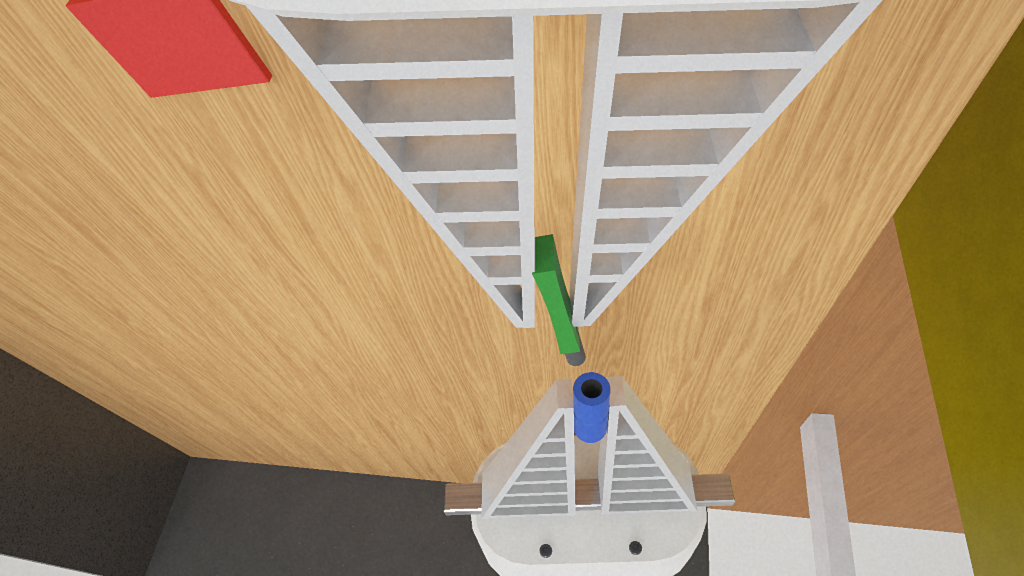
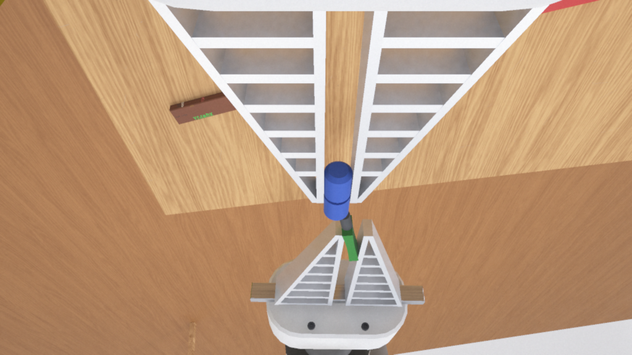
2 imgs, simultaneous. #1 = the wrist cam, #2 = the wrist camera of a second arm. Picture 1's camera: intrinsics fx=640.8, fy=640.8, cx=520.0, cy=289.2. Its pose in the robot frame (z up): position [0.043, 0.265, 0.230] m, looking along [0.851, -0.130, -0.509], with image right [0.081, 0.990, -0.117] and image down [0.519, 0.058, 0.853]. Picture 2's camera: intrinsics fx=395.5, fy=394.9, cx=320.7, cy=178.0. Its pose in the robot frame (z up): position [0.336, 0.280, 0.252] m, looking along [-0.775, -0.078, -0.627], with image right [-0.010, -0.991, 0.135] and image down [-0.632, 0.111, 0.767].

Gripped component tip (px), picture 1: (576, 358)
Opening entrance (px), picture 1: (591, 388)
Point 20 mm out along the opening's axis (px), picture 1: (593, 351)
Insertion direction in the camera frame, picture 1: [0.07, 0.58, 0.81]
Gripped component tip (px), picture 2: (344, 214)
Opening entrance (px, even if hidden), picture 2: (336, 209)
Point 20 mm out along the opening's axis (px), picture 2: (334, 232)
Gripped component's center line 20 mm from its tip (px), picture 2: (349, 233)
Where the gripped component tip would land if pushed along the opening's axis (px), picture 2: (345, 201)
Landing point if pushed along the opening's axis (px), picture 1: (576, 377)
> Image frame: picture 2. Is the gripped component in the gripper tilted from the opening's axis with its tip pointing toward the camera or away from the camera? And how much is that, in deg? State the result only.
Toward, 3°
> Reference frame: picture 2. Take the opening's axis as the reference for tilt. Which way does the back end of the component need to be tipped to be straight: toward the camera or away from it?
The back end needs to be tipped toward the camera.
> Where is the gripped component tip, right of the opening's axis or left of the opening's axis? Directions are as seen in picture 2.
Right
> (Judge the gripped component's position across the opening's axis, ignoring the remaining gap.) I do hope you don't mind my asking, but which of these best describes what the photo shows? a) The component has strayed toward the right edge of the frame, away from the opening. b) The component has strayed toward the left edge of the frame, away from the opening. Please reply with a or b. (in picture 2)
a
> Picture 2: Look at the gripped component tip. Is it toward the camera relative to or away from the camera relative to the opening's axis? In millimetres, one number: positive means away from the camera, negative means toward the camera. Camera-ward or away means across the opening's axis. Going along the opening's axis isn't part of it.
4.0
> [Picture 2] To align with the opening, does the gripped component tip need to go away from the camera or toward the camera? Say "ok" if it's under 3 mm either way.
Toward
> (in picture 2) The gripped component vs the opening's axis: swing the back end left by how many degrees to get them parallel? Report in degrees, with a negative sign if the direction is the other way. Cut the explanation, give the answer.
9
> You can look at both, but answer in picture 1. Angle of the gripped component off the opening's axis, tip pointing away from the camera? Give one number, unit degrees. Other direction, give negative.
-2
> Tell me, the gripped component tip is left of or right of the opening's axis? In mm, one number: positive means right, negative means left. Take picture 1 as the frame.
-4.2
